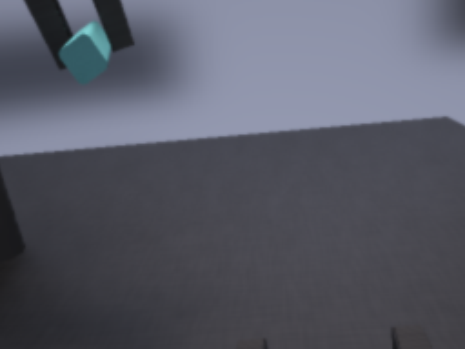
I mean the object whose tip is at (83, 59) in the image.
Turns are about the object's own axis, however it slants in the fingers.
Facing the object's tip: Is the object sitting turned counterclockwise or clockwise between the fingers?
Counterclockwise

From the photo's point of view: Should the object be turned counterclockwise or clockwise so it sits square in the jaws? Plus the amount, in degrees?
Clockwise, 15°

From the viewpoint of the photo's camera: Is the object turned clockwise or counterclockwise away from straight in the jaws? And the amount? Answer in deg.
Counterclockwise, 15°

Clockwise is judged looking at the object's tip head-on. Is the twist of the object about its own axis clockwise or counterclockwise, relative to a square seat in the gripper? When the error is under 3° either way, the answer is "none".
Counterclockwise
